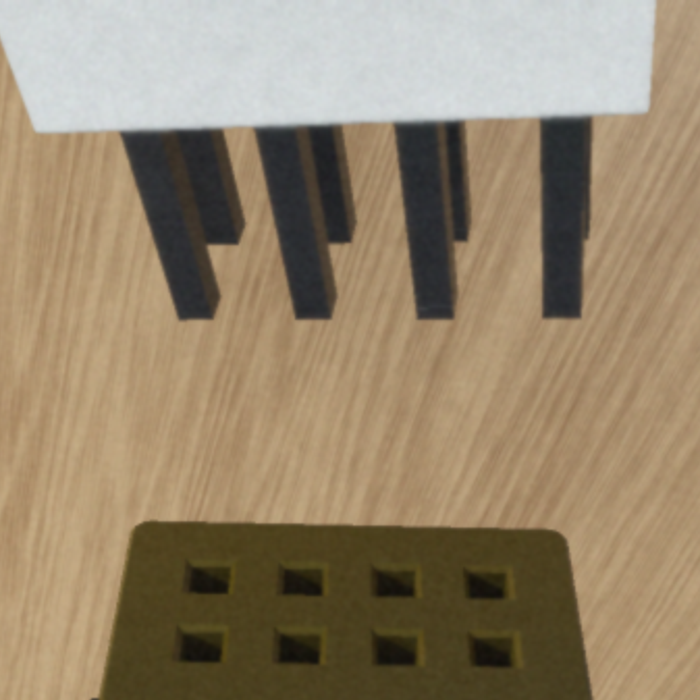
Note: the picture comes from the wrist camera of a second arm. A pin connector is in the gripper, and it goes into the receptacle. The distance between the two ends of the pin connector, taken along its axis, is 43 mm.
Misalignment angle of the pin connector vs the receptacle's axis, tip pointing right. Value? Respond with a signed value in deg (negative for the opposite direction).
9
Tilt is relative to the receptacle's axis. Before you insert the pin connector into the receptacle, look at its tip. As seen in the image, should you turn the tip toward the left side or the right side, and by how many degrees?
The left side, 9 degrees
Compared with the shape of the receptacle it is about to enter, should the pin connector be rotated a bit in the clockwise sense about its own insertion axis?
No
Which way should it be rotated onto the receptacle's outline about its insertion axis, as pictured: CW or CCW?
CCW
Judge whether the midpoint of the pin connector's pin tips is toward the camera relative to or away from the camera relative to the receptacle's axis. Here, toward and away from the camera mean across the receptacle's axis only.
Away
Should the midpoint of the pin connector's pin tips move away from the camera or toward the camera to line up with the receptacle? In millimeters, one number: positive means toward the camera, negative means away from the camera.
2.6
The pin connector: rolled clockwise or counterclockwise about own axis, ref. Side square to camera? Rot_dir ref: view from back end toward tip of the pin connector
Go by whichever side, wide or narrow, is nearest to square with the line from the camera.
Clockwise
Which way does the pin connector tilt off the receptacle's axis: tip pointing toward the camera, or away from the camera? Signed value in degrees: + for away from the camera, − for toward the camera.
7
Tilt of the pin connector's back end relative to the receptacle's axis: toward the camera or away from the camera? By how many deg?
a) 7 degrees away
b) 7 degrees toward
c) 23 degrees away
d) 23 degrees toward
b
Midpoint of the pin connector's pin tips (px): (385, 268)
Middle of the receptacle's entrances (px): (349, 611)
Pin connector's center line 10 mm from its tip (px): (365, 122)
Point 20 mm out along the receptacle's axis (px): (352, 407)
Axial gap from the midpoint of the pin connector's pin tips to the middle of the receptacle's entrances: 29.1 mm
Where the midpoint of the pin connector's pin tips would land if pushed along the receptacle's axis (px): (374, 590)
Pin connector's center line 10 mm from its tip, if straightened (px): (391, 112)
